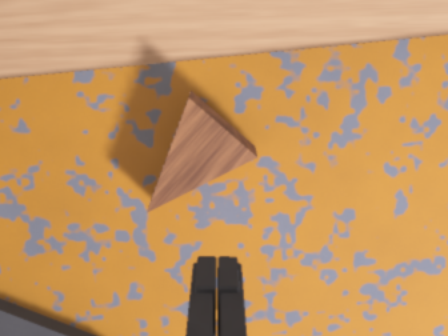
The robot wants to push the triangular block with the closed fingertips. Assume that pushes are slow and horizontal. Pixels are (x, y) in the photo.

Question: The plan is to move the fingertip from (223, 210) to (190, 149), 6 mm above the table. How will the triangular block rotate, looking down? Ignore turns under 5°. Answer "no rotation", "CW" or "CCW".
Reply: CW
